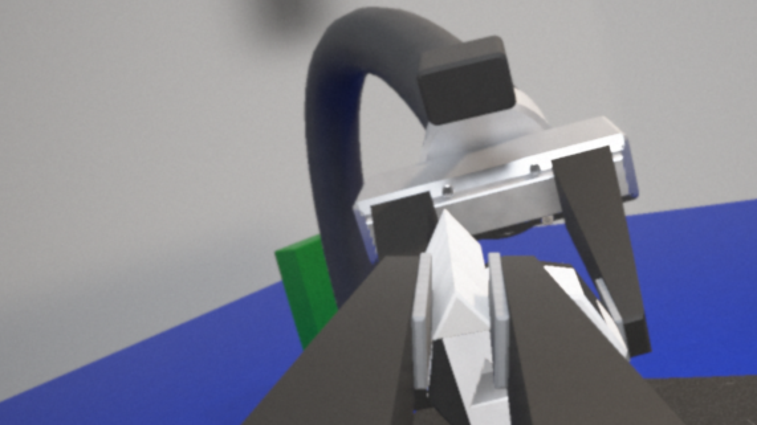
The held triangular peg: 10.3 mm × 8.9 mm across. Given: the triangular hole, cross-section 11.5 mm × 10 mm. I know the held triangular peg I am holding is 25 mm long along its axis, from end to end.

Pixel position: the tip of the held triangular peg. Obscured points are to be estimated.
[449, 235]
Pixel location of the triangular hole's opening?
[494, 387]
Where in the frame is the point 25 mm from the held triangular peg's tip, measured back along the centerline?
[461, 320]
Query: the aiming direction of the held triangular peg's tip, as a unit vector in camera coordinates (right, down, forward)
[-0.14, -0.45, 0.88]
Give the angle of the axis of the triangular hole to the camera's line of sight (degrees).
31.6°
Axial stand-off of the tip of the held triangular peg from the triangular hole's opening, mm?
2 mm
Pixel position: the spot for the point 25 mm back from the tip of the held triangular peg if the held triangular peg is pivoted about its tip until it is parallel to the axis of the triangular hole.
[447, 290]
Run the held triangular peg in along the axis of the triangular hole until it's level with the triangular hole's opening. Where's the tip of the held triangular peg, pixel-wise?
[449, 231]
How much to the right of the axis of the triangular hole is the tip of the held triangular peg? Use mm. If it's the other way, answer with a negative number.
-7
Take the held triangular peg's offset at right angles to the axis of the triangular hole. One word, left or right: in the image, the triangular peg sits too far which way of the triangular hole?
left
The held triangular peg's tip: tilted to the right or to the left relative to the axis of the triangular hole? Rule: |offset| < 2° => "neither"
Left
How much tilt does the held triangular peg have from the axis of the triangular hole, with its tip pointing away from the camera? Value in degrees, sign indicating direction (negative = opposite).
-12.5
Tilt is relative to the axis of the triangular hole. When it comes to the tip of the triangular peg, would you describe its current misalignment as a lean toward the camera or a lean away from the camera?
Toward
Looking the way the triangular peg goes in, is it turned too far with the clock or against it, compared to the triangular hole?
With it
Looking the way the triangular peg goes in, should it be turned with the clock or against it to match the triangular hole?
Against it
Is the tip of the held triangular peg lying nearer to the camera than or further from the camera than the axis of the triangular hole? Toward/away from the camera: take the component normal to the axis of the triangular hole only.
Nearer
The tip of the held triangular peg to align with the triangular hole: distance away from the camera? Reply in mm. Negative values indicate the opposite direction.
34
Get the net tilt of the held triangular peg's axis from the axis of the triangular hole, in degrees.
13.2°
